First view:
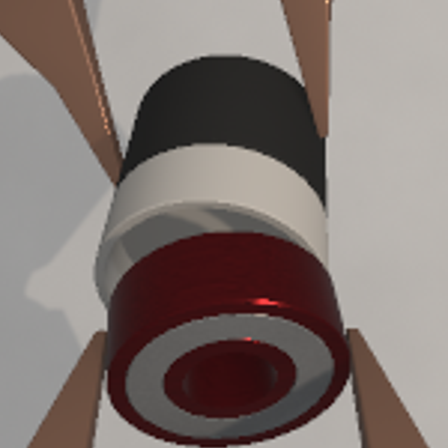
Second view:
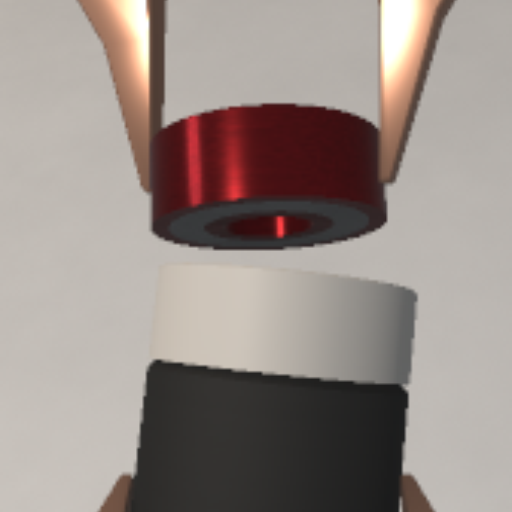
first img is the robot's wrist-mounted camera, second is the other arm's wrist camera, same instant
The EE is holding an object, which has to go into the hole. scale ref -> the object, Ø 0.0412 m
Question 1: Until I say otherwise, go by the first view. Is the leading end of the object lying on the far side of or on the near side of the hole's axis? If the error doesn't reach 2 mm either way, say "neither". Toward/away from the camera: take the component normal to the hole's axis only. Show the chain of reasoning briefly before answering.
The first view: leading end at (223, 310), hole at (210, 288)
The second view: leading end at (269, 226), hole at (287, 280)
Let g be the gap along the axis, d the offset away from the first view's camera, and s the offset to the right in the first view
s ≈ 2.8 mm
In the first view it looks 3.8 mm out along the axis: 0.74 g + 0.67 d - 0.01 s = 3.8
In the second view it looks 9.1 mm out along the axis: 1.0 g - 0.07 d - 0.03 s = 9.1
Solving: g = 8.9 mm, d = -4.1 mm
So: near side
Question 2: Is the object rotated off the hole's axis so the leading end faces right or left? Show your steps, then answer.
Leading end at (223, 310)
10 mm back along its center line: (227, 357)
If it were straight, that would be at (218, 356)
The difference has a component of 9.7 px right
At about 5.82 px/mm, that's 9.7 / 5.82 = 1.7 mm
Its rear end leans asin(1.7 / 10) = 10° that way, so its leading end points left
So: left
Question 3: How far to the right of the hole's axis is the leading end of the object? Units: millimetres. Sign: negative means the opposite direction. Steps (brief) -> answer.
Leading end at (223, 310), hole at (210, 288)
Gap along the axis ≈ 8.9 mm
Pushed straight in, it lands at (226, 274)
Its miss has a component of 14.4 px right
Scale that way ≈ 5.22 px/mm
Offset = 14.4 / 5.22 = 2.8 mm
So: 2.8
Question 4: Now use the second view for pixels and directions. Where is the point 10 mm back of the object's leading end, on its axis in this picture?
(266, 171)
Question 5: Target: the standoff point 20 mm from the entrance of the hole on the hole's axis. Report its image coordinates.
(298, 170)
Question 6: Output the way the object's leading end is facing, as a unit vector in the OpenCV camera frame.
[0.04, 0.98, -0.18]
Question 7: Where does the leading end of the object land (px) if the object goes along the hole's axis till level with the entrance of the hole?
(263, 277)
